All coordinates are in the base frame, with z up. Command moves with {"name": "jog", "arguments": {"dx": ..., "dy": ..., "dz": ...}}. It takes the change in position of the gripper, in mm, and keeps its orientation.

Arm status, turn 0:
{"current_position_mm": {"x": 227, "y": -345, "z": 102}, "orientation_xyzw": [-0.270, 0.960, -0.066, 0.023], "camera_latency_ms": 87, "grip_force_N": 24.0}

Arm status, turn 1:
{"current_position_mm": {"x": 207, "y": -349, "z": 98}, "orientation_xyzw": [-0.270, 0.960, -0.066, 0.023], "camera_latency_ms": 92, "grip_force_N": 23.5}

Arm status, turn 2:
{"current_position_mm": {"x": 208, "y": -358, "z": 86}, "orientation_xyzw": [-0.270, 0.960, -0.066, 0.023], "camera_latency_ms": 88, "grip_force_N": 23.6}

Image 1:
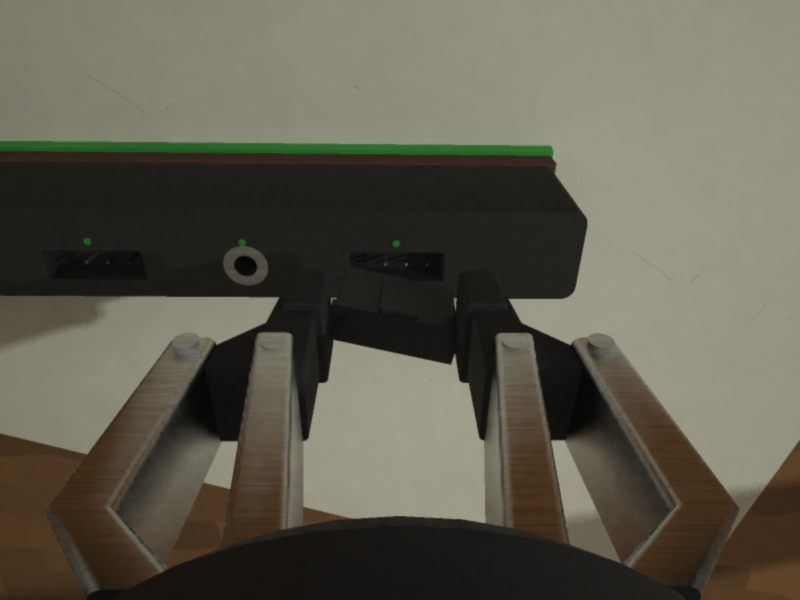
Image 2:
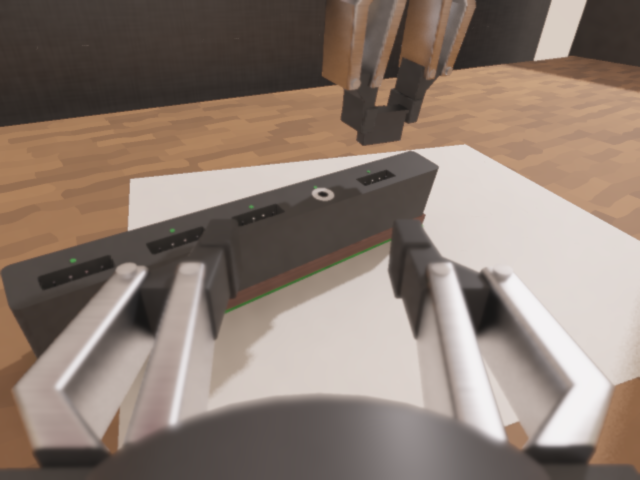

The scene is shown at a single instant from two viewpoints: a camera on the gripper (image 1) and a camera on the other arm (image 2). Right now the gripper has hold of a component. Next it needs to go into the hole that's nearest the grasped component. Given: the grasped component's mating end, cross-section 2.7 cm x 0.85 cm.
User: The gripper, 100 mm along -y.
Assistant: {"name": "jog", "arguments": {"dx": 0, "dy": -100, "dz": 0}}
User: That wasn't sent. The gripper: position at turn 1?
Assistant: {"x": 207, "y": -349, "z": 98}
